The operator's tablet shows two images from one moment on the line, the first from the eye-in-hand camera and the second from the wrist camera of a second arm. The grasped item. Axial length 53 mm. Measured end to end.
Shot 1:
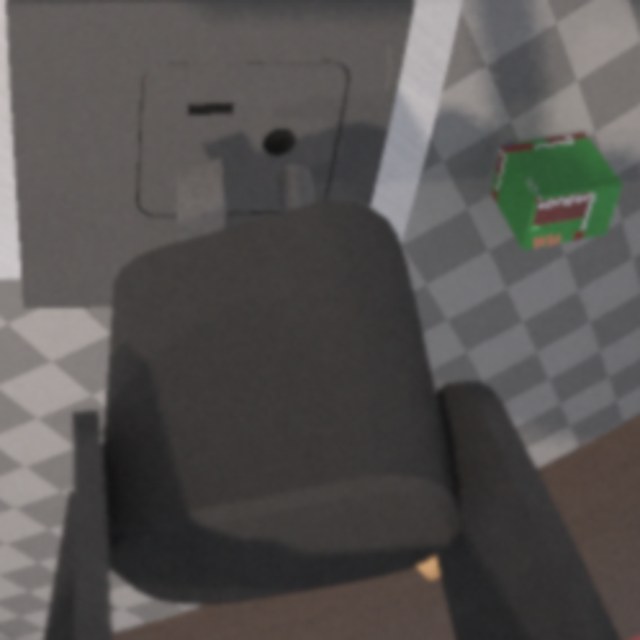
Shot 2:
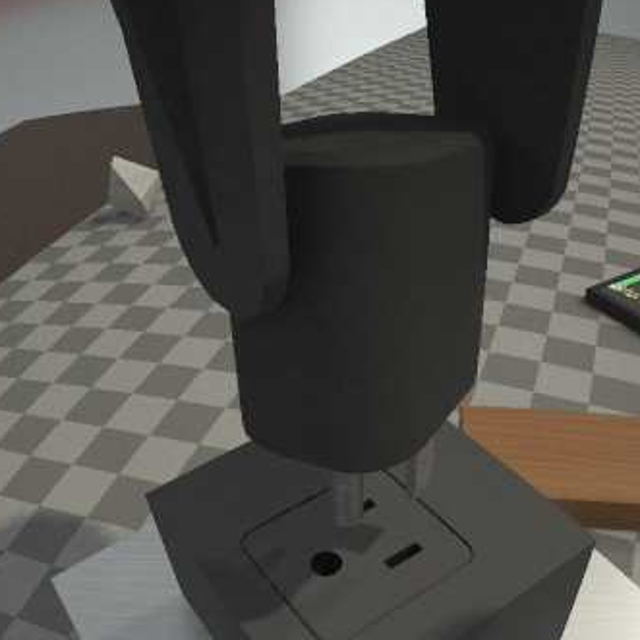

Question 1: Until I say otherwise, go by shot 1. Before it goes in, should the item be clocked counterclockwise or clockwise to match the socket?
clockwise
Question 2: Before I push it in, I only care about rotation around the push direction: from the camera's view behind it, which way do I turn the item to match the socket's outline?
Clockwise
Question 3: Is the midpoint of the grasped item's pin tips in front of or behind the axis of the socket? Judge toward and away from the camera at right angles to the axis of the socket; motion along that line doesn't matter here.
in front
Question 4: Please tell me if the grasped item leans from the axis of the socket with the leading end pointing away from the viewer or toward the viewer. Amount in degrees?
3° toward
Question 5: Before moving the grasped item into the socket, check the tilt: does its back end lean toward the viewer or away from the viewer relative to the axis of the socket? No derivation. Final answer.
away
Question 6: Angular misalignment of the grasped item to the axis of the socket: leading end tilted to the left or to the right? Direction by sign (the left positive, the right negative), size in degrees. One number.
-7
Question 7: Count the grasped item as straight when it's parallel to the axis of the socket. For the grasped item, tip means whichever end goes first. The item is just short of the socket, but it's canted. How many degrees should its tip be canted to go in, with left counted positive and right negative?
+7°
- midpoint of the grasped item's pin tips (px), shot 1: [252, 187]
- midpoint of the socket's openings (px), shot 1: [241, 143]
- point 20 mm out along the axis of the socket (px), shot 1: [266, 233]
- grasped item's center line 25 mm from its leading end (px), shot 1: [265, 335]
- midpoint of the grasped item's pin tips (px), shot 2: [365, 496]
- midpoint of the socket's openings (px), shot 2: [355, 546]
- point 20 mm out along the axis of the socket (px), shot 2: [350, 457]
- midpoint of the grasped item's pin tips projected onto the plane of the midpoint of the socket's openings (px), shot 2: [367, 552]
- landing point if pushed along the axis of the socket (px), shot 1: [236, 131]
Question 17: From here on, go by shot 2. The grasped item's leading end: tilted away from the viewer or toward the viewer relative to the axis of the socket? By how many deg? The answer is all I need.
7° toward
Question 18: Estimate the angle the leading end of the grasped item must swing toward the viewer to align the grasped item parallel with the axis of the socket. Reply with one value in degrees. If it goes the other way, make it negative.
-7
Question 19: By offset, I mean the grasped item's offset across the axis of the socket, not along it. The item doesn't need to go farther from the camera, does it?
Yes, it does.
